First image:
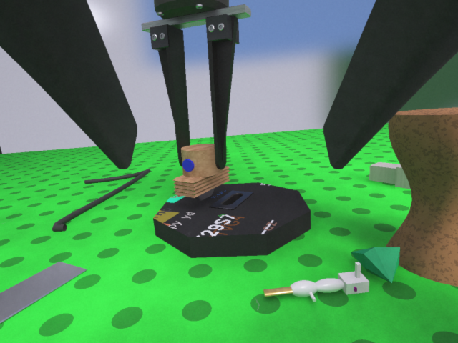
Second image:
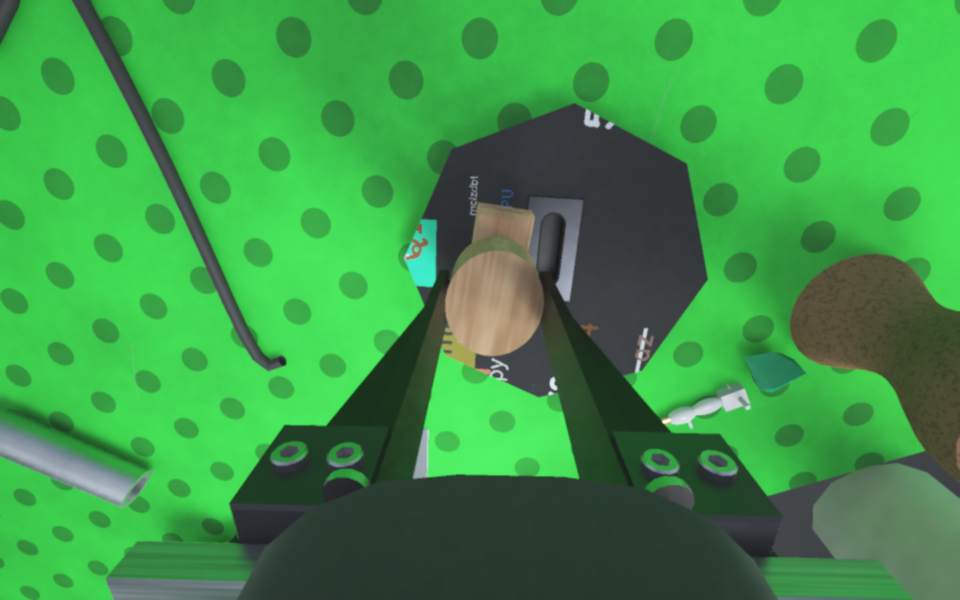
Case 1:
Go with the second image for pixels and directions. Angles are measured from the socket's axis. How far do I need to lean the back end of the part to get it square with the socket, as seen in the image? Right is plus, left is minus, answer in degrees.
-2°
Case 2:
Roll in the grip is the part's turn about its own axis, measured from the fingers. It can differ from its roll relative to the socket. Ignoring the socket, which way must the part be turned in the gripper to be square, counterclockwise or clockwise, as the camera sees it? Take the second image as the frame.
It must be turned counterclockwise in the gripper.
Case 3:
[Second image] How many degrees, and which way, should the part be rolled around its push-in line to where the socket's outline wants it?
6° counterclockwise.
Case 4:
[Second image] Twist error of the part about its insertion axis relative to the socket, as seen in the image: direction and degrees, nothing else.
clockwise 6°
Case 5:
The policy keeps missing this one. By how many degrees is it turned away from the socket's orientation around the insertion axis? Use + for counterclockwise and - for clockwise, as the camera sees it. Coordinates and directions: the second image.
-6°
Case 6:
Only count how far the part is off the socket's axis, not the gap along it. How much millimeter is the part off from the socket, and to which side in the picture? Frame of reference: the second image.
26.2 mm to the left
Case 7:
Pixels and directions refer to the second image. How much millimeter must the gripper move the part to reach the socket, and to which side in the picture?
26.2 mm to the right
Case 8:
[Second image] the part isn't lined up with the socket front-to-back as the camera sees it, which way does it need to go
forward, toward the camera
